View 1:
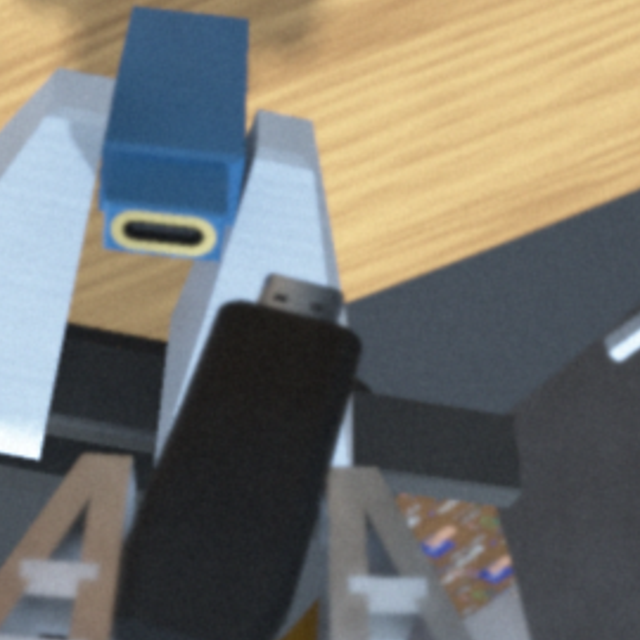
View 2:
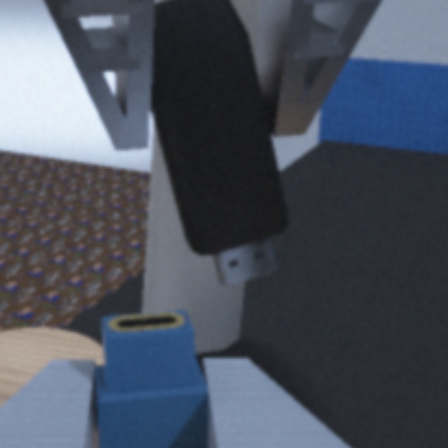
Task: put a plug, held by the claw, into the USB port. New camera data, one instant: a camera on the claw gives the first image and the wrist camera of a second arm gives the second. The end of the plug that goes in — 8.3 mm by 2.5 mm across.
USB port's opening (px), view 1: (163, 233)
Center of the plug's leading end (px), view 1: (305, 287)
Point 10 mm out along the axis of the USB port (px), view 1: (154, 298)
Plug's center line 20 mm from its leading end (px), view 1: (252, 447)
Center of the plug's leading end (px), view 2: (248, 276)
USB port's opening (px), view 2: (146, 322)
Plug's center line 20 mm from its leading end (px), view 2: (216, 147)
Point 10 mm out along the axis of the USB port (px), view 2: (143, 254)
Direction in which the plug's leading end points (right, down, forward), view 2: [0.26, 0.92, 0.28]
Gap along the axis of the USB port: 5.7 mm
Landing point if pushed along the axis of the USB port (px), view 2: (248, 314)
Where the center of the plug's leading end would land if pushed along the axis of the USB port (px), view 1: (303, 251)
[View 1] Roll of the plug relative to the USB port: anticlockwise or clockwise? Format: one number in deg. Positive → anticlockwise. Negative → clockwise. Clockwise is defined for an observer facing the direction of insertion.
2
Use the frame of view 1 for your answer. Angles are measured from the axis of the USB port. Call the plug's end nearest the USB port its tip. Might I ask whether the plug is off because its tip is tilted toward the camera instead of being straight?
Yes
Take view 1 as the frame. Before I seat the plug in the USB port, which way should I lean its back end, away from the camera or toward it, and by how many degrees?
Toward the camera, by 6 degrees.
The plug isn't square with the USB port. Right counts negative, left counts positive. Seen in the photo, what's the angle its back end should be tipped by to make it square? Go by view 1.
-14°
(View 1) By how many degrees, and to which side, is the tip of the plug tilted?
14° to the right
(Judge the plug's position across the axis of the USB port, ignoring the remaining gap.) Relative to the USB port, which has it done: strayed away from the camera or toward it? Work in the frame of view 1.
away
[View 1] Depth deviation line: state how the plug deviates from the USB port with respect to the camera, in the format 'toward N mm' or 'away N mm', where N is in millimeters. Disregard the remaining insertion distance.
away 1.5 mm
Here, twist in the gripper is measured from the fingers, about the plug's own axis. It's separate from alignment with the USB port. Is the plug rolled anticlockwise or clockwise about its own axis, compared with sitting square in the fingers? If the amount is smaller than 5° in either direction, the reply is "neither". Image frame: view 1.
neither
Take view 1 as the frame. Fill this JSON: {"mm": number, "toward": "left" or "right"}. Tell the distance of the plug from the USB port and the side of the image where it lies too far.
{"mm": 14.5, "toward": "right"}
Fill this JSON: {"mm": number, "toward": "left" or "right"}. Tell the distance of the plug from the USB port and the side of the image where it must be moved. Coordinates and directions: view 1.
{"mm": 14.5, "toward": "left"}
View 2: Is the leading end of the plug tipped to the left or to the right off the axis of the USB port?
Right
